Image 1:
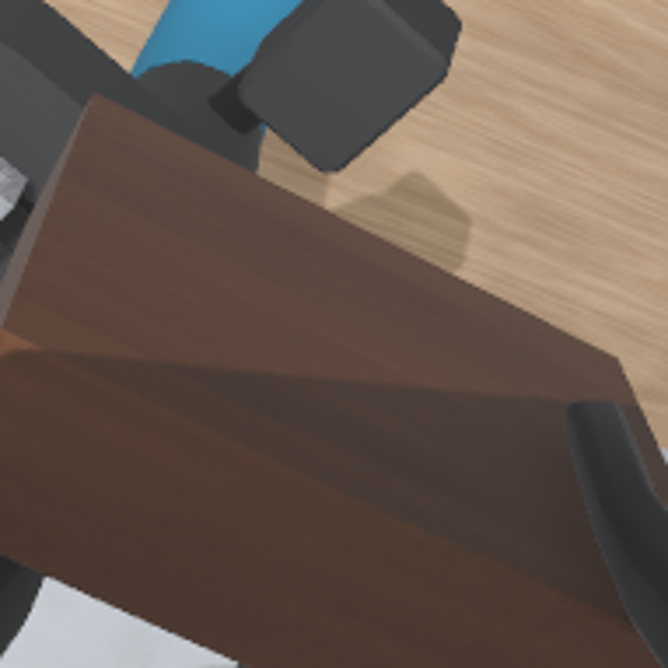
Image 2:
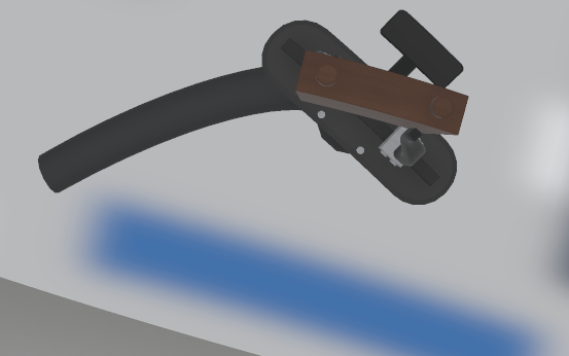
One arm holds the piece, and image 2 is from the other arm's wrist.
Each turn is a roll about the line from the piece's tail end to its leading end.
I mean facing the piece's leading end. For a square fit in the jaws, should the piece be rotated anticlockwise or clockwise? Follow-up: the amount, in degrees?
29° clockwise
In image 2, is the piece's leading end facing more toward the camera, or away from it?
Toward
